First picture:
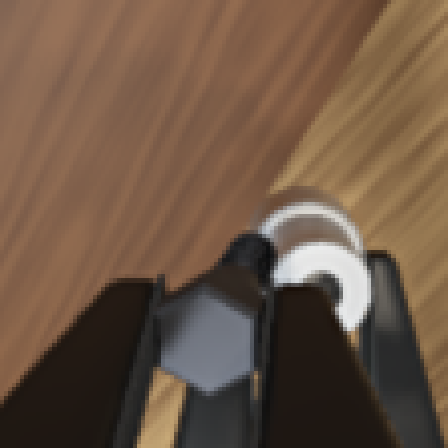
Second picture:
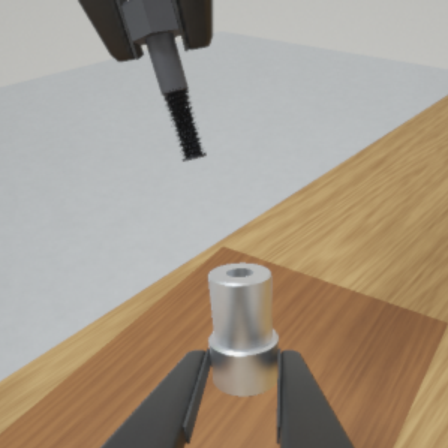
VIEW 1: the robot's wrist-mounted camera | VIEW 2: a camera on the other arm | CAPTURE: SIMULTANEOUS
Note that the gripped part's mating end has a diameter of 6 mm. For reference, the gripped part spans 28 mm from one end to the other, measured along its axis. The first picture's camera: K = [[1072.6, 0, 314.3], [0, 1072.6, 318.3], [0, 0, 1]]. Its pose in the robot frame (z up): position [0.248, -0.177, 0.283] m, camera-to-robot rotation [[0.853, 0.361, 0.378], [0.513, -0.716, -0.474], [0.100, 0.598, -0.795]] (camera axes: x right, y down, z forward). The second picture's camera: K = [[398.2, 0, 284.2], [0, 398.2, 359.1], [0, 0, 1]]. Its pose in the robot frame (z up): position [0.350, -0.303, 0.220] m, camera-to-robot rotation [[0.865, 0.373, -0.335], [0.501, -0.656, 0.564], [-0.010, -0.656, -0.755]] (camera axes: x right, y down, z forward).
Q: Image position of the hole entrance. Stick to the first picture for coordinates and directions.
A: (320, 293)

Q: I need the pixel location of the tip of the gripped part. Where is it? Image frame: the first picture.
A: (252, 256)

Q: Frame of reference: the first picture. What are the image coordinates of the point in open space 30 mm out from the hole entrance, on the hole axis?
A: (351, 377)

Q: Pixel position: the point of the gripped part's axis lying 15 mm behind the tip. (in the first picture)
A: (230, 298)

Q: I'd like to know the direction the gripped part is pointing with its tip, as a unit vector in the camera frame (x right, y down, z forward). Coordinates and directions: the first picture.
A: [0.09, -0.33, 0.94]

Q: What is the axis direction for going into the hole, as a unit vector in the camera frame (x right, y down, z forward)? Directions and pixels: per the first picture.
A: [-0.11, -0.33, 0.94]

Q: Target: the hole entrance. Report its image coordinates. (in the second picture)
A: (239, 272)

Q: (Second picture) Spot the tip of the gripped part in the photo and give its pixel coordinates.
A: (194, 158)

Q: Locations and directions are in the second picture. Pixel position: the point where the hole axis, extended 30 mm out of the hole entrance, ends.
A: (230, 119)

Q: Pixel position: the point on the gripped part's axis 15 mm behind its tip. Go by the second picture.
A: (171, 78)

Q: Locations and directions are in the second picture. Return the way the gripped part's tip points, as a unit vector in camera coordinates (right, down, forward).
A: [0.20, 0.83, 0.51]

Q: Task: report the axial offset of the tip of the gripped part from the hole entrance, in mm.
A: 22.3 mm

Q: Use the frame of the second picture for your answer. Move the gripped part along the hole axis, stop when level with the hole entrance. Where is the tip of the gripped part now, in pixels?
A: (205, 256)

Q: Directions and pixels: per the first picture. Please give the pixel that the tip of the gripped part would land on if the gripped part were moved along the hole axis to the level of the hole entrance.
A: (243, 209)

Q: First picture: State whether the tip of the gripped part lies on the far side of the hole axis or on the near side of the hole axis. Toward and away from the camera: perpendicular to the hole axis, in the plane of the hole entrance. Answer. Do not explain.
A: near side

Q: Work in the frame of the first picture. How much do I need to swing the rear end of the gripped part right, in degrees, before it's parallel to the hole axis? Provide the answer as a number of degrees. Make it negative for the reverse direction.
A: 11.3

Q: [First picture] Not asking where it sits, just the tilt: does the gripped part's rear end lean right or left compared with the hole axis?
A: left

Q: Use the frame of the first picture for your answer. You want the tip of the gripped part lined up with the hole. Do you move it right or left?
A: right

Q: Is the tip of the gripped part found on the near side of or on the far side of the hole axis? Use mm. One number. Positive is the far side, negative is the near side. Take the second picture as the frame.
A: 13.6
